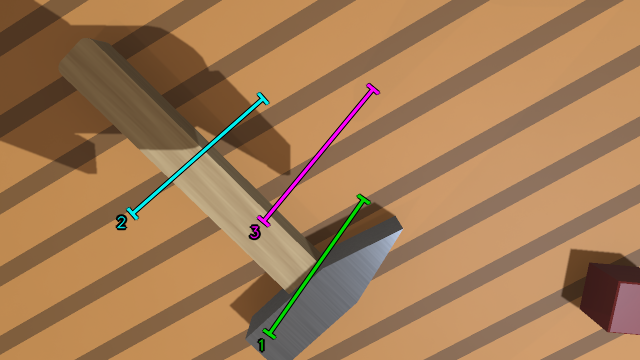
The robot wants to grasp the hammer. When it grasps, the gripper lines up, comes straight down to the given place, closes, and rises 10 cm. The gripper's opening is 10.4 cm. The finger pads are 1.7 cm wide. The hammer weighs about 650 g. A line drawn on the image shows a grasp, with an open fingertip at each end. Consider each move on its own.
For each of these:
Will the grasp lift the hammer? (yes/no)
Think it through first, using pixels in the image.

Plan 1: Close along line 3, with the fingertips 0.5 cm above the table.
Open fingertips: (263, 221) and (373, 89)
Way in: a finger hits the hammer at (248, 220).
Answer: no

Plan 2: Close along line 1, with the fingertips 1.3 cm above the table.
Open fingertips: (269, 333) and (363, 199)
Way in: a finger hits the hammer at (277, 354).
Answer: no
